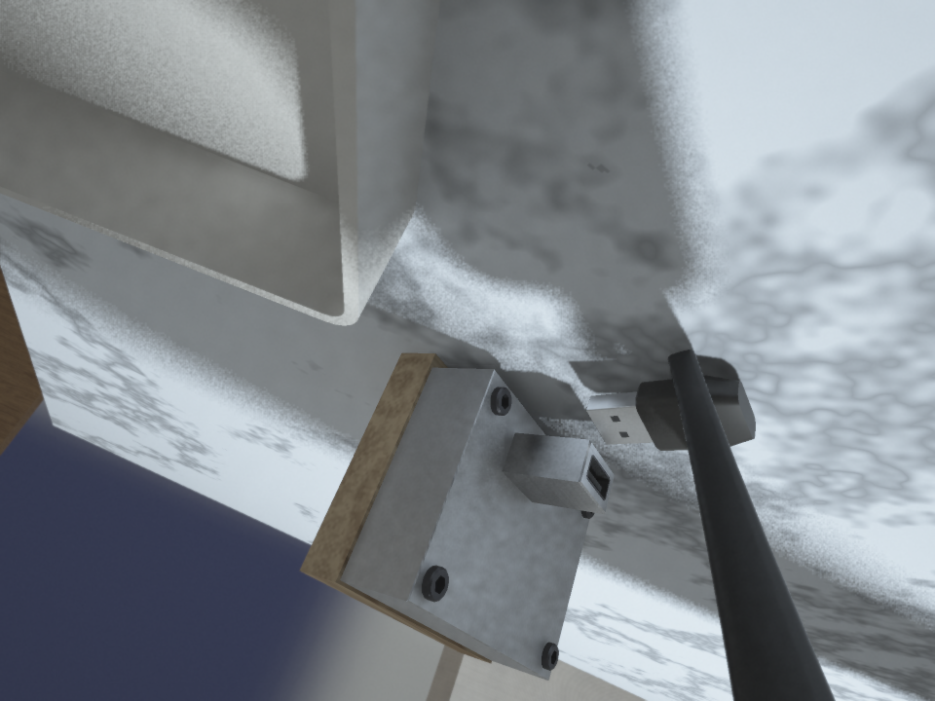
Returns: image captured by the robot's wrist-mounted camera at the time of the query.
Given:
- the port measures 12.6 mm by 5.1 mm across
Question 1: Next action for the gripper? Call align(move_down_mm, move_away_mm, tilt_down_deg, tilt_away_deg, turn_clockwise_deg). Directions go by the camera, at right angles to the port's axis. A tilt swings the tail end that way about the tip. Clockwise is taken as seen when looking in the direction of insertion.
align(13.1, 8.5, 7, 3, -11)
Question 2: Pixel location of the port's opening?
(598, 478)
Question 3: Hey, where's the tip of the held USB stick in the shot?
(598, 420)
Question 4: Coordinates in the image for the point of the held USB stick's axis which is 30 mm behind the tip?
(738, 411)
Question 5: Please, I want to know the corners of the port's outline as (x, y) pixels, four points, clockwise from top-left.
(592, 456), (609, 479), (604, 499), (587, 476)
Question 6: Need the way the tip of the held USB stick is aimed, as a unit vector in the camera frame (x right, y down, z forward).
[-0.80, 0.13, 0.59]
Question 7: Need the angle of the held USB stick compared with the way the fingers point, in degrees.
72°
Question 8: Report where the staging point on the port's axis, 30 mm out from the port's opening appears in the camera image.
(734, 496)
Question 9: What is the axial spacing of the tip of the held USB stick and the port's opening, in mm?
2.4 mm
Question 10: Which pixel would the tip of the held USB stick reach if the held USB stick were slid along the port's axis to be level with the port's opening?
(588, 419)
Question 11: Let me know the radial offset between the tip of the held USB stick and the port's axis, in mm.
15.6 mm
